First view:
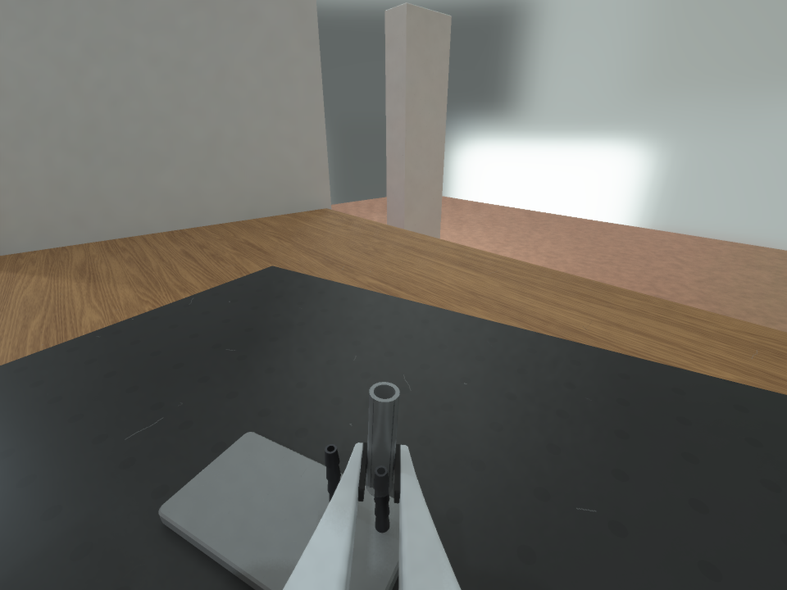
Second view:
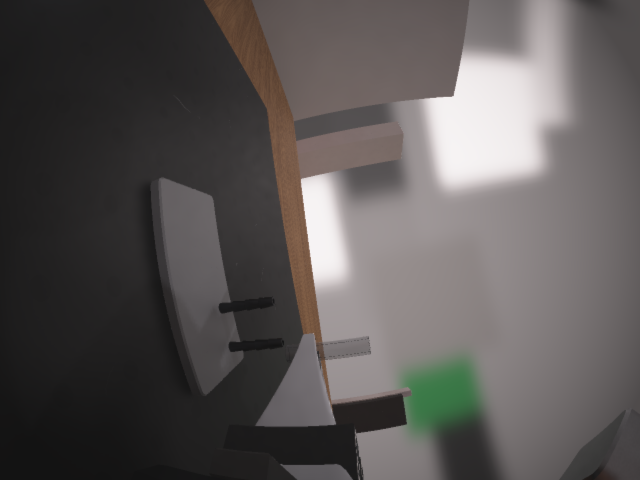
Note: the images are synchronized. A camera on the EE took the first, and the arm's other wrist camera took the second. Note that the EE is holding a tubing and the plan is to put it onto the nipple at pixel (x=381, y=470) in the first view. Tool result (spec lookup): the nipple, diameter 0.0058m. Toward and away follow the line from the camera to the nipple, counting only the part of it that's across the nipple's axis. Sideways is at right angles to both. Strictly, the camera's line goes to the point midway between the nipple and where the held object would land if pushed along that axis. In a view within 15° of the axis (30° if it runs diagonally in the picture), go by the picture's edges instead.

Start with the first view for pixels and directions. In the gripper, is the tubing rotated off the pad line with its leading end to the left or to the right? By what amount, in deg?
0 degrees
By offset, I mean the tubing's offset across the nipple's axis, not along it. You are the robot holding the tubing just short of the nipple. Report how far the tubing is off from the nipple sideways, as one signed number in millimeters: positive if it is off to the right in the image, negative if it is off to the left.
-0.7 mm
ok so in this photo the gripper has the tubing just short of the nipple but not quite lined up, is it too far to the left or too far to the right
too far to the left
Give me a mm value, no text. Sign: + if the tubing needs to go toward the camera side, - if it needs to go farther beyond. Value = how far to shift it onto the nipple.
-8.3
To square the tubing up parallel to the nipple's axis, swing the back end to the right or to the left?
Left
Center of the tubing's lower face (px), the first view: [379, 485]
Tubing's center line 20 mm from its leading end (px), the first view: [382, 440]
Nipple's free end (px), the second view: [283, 342]
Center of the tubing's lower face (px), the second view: [287, 354]
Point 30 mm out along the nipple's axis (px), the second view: [342, 334]
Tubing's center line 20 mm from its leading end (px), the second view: [329, 350]
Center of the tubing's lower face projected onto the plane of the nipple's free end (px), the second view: [280, 354]
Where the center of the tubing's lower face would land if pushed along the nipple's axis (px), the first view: [379, 492]
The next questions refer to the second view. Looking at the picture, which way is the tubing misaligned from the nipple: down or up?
Down
